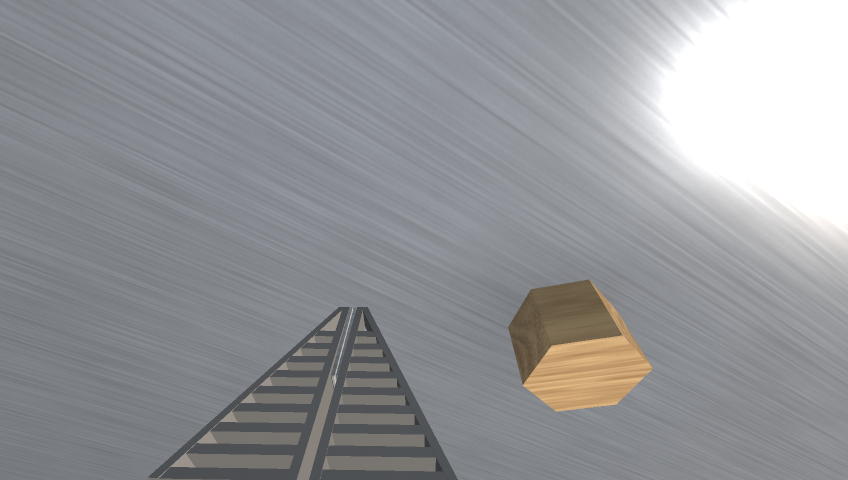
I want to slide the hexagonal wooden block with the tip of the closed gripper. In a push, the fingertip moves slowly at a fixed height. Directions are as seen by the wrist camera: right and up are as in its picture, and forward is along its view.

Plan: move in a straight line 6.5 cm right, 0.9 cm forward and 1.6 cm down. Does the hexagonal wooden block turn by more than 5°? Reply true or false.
false

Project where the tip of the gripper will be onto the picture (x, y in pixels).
(548, 356)

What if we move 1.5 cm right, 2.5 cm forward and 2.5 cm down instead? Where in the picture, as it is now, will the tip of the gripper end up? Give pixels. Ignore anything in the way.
(406, 365)

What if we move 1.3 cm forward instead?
(361, 306)

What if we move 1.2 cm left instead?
(316, 314)

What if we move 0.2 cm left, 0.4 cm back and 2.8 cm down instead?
(344, 411)

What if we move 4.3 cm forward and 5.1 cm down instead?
(374, 410)
